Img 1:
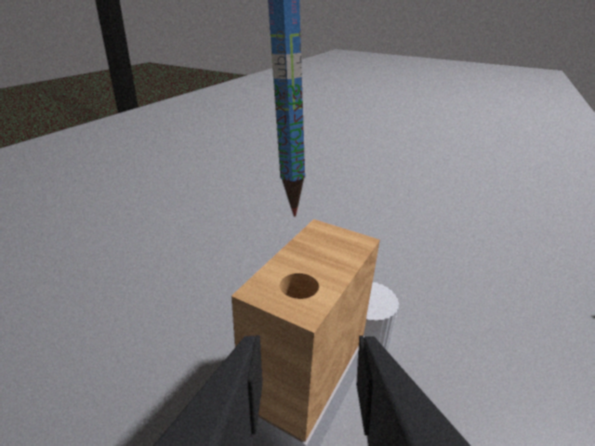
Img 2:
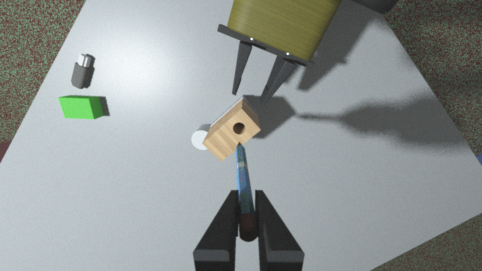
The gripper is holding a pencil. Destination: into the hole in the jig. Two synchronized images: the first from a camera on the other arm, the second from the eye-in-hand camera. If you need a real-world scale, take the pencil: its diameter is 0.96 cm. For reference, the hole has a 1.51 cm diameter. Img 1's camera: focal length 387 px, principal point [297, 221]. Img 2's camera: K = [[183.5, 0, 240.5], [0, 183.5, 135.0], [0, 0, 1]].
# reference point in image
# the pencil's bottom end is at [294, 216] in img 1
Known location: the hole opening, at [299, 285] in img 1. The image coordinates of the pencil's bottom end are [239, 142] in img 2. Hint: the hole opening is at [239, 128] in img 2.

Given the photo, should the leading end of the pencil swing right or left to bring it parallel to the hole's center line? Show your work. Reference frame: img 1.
Leading end at [294, 216]
50 mm back along its center line: [287, 67]
If it were straight, that would be at [300, 67]
The difference has a component of 12.9 px left
At about 3.45 px/mm, that's 12.9 / 3.45 = 3.7 mm
Its tail end leans asin(3.7 / 50) = 4° that way, so its leading end points right
Final answer: left

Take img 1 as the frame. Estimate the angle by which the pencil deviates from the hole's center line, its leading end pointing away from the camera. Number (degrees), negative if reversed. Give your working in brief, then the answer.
If it were straight, the pencil would be seen about 60° from end-on
It's seen about 60° from end-on
Its tail end leans 60 - 60 = 0°
Final answer: 0

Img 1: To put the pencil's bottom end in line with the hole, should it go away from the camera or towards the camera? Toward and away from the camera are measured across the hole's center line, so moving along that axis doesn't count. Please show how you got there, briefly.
Img 1: leading end at [294, 216], hole at [299, 285]
Img 2: leading end at [239, 142], hole at [239, 128]
Let g be the gap along the axis, d the offset away from img 1's camera, and s the offset to the right in img 1
s ≈ -2.8 mm
In img 1 it looks 24.2 mm out along the axis: 0.76 g + 0.65 d + 0.01 s = 24.2
In img 2 it looks 14.4 mm out along the axis: 0.33 g + 0.91 d - 0.25 s = 14.4
Solving: g = 27.5 mm, d = 5.1 mm
Final answer: towards
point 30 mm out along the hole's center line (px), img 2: [238, 138]
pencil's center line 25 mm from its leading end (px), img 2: [240, 153]
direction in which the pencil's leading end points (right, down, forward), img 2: [-0.05, -0.39, 0.92]
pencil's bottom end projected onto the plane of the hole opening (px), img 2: [239, 133]
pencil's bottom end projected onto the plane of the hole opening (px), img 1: [292, 276]

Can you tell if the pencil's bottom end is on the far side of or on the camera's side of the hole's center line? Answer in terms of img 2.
far side

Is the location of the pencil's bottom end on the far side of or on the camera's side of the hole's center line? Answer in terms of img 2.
far side

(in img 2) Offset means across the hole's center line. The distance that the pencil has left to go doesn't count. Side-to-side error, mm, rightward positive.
1.3 mm
